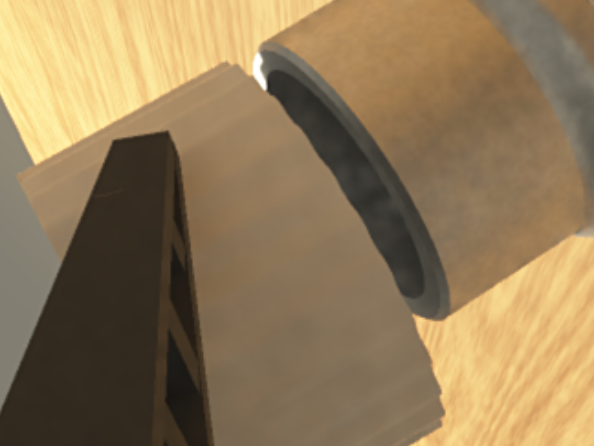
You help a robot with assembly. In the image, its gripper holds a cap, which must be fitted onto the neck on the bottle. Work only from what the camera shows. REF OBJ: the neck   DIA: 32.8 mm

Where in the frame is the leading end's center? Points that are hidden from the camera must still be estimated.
[322, 240]

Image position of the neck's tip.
[340, 183]

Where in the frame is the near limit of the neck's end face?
[375, 158]

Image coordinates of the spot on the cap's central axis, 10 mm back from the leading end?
[234, 290]

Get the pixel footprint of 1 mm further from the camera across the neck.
2.4

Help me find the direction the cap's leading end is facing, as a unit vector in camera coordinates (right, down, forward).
[0.88, -0.47, 0.12]

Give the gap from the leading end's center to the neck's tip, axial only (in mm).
5.3

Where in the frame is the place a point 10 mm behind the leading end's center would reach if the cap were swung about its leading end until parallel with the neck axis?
[237, 294]

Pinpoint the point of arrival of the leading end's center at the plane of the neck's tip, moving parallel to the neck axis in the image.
[366, 212]

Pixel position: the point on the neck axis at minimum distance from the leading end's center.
[297, 210]

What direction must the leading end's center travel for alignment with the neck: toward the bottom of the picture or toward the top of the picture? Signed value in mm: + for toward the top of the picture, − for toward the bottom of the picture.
+3.7

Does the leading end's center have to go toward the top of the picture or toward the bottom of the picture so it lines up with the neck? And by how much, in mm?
3.7 mm up

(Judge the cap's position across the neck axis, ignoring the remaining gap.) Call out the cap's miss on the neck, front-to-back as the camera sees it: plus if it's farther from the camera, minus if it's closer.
-2.2 mm

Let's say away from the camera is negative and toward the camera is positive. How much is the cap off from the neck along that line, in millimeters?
+2.2 mm

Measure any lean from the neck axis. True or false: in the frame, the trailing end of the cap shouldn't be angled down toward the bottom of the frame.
False

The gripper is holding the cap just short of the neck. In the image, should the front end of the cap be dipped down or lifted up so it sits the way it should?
up

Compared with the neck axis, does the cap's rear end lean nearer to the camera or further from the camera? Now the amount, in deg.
2° further
